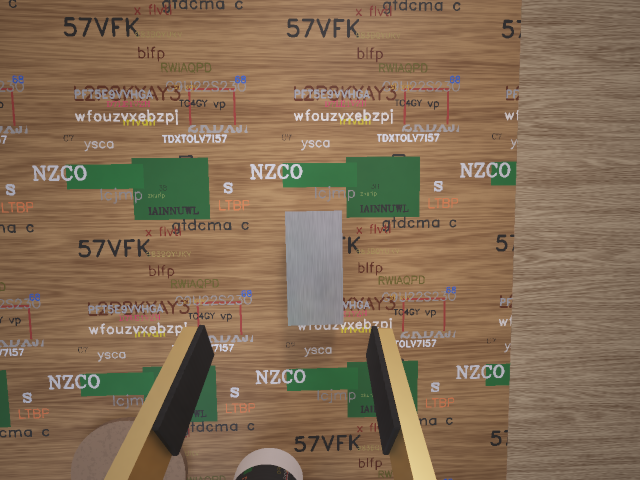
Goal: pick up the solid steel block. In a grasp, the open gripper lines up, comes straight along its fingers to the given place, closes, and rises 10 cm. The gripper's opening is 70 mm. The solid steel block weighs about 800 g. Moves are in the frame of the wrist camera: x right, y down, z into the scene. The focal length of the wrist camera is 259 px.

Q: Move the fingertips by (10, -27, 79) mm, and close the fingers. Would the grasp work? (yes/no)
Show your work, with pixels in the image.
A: Open fingertips: (268, 263) and (362, 264)
Their height above the table: 14 mm
Way in: clear.
The fingers overlap it by 32 mm from their tips.
Width at the pads: 38 mm
Once gripped, the pads press on it head-on.
Weight: about 800 g
Center of mass: (314, 264)
The pads can hold that.
Answer: yes
